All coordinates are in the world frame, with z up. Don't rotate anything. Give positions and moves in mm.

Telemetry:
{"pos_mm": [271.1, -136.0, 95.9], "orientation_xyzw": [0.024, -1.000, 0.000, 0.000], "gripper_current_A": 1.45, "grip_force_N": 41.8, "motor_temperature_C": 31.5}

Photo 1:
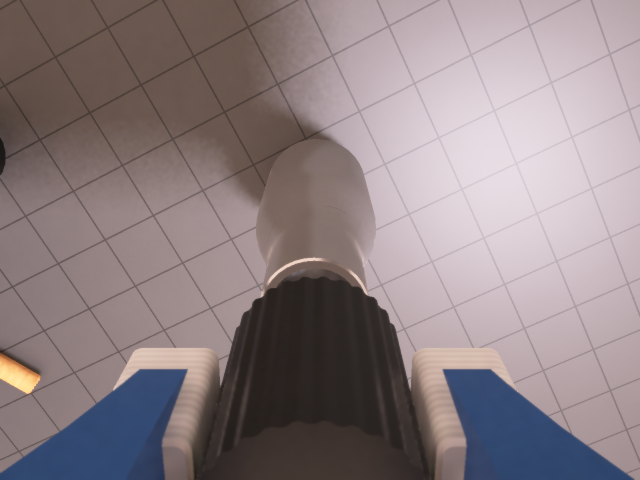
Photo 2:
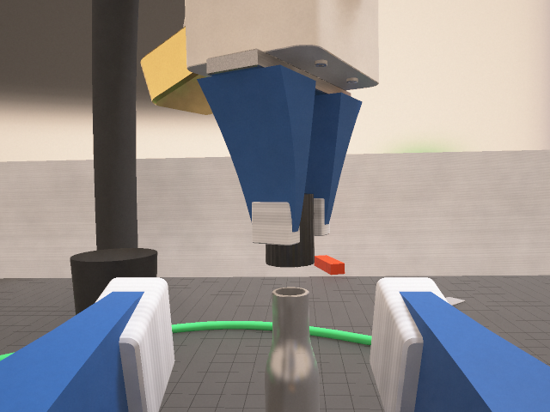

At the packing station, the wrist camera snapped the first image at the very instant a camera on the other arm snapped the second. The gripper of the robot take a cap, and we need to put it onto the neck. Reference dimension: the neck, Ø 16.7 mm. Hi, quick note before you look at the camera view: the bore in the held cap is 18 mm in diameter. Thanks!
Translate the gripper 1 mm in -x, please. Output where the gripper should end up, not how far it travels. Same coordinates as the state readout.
[270.1, -136.0, 95.9]
